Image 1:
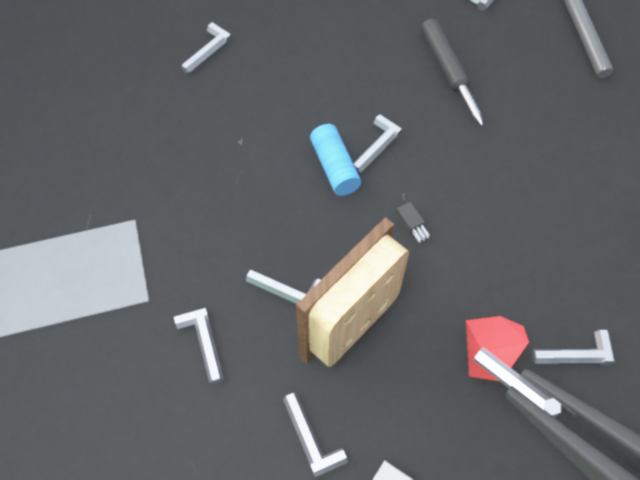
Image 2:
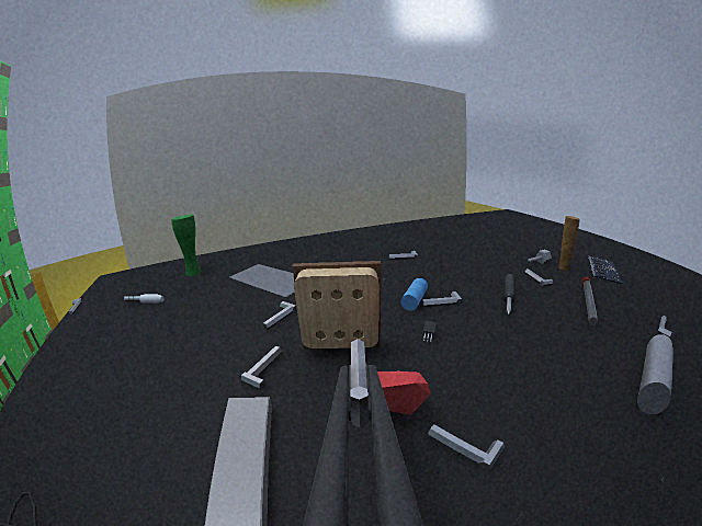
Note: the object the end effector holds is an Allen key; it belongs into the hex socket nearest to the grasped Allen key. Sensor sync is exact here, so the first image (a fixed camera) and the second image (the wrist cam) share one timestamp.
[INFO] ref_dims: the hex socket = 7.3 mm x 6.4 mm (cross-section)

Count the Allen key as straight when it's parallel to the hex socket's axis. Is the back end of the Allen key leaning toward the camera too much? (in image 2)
Yes
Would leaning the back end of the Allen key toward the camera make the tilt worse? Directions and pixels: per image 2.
Yes
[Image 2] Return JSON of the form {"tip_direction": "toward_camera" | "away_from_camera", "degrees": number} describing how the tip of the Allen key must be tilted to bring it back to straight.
{"tip_direction": "toward_camera", "degrees": 3}
